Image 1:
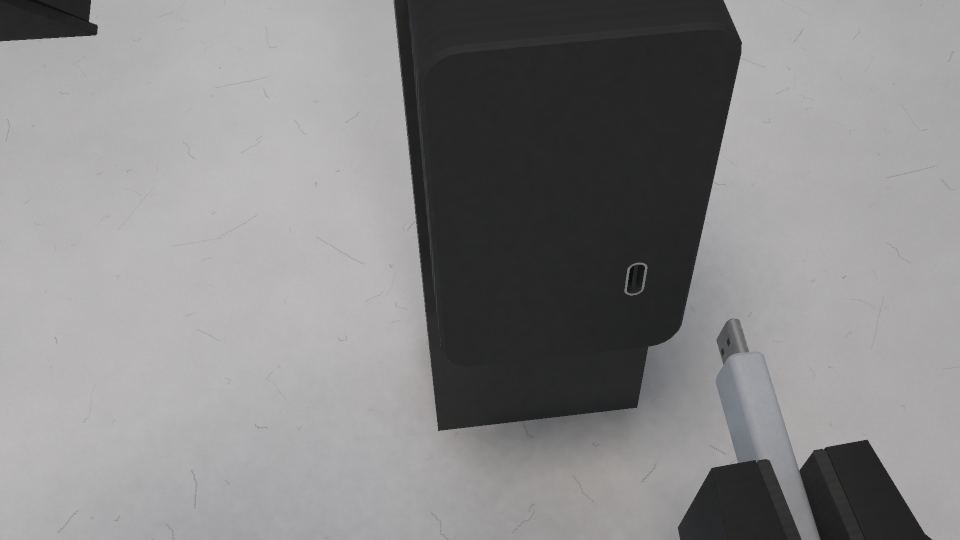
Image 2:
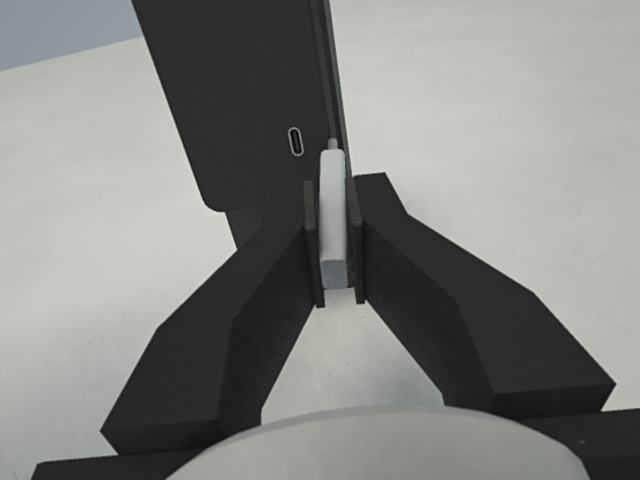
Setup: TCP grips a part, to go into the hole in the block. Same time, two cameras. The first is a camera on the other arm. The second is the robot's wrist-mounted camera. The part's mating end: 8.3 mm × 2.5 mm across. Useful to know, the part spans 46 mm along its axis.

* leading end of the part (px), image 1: [727, 329]
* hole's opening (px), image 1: [635, 279]
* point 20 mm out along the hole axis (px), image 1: [660, 370]
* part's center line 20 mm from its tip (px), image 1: [759, 437]
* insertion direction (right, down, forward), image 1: [-0.12, -0.77, 0.63]
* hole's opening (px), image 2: [295, 141]
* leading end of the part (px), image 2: [333, 150]
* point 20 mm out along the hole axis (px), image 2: [289, 172]
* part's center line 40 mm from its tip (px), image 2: [334, 254]
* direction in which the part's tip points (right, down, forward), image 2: [0.02, -0.70, 0.71]
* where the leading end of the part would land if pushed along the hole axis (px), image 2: [334, 129]
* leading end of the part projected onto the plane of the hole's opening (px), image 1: [705, 262]
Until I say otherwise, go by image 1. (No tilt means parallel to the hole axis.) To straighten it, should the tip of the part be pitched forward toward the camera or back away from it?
The tip should be pitched back away from the camera.
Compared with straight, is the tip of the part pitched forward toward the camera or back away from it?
The tip is pitched forward toward the camera.
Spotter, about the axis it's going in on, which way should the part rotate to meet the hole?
Counterclockwise
